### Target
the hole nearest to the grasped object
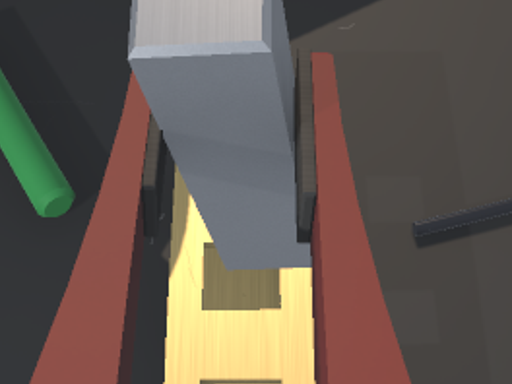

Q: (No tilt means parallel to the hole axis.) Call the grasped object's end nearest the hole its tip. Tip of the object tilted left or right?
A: Right

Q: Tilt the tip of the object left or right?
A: Left

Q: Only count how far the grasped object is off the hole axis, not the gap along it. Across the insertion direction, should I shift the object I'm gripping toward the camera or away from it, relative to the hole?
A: I should shift it away from the camera.

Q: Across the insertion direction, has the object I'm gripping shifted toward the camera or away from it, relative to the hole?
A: It has shifted toward the camera.

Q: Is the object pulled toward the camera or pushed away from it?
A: pulled

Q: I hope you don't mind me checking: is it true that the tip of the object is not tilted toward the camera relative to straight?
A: Yes

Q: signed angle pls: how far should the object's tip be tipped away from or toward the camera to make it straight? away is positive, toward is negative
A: -13°

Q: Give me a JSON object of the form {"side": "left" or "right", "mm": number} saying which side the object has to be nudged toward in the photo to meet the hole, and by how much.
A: {"side": "left", "mm": 7.3}
